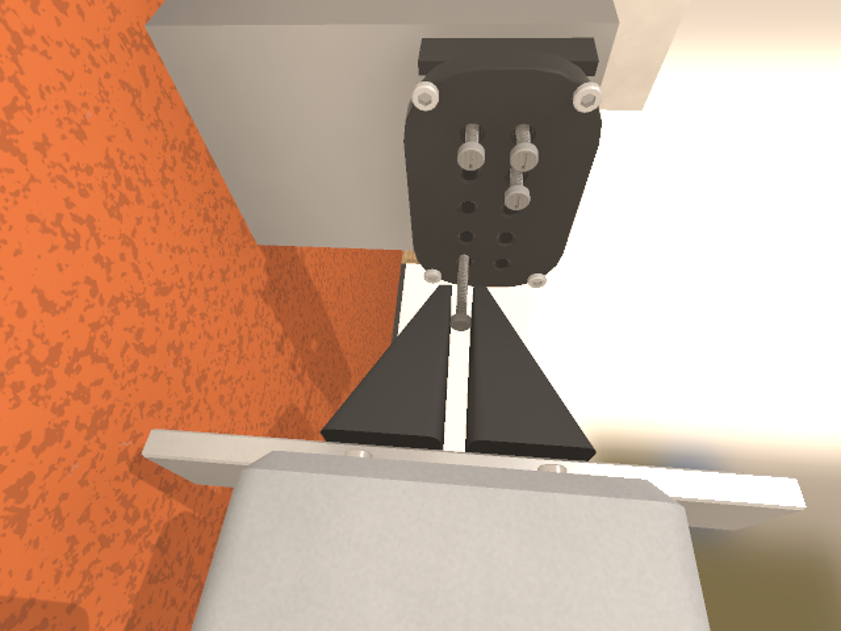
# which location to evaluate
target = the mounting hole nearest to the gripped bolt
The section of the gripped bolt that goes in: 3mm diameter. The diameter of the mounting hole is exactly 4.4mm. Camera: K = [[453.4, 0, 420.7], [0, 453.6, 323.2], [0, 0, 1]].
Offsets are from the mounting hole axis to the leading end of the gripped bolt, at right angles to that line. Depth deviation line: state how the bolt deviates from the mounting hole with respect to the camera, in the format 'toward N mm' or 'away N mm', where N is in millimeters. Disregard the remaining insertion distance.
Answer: toward 2.9 mm

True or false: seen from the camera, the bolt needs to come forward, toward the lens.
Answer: False

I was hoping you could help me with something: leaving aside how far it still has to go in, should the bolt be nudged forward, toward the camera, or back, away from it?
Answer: back
